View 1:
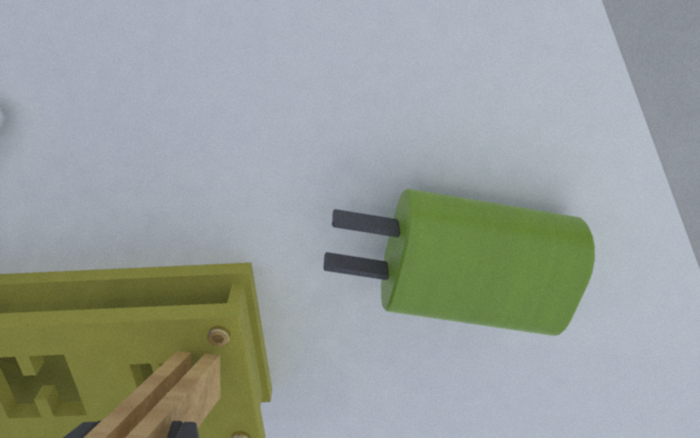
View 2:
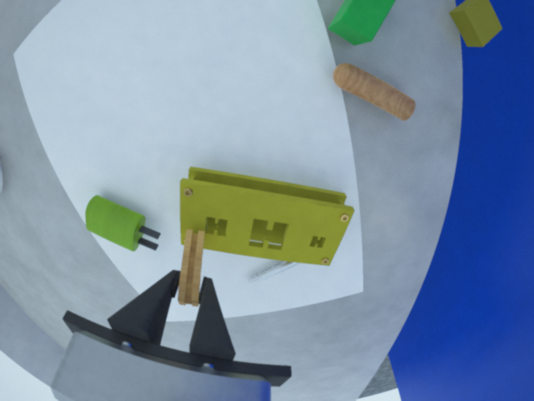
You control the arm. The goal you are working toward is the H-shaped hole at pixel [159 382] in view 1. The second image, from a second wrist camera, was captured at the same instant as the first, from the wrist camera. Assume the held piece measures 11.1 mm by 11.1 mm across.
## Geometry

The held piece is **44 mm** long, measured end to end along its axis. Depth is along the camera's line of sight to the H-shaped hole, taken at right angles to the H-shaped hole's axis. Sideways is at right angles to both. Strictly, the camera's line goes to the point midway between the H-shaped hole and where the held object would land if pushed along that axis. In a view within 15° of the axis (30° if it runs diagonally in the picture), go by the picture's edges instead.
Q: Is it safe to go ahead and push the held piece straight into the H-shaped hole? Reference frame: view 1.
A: No. Tilt the held piece's rear end 14.3 deg right and 16.4 deg away from the camera, pivoting on its tip. Twist it 3.2 deg counterclockwise, as seen from its rear end. Shift the held piece 8.7 mm left and 10.2 mm away from the camera. Then slide it straight in.
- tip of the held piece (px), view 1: [199, 373]
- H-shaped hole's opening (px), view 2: [216, 227]
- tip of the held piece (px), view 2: [195, 234]
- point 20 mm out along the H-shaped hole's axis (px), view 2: [210, 248]
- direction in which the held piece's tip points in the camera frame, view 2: [-0.05, -0.78, 0.62]
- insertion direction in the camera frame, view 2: [0.00, -0.50, 0.87]
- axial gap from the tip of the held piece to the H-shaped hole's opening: 3.5 mm
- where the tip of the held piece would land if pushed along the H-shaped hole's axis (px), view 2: [197, 231]
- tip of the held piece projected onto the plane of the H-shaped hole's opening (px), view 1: [202, 363]

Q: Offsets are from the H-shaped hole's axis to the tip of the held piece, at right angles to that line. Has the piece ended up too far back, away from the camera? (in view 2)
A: Yes

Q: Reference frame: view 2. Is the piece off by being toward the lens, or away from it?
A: Away from the lens, 8.3 mm.
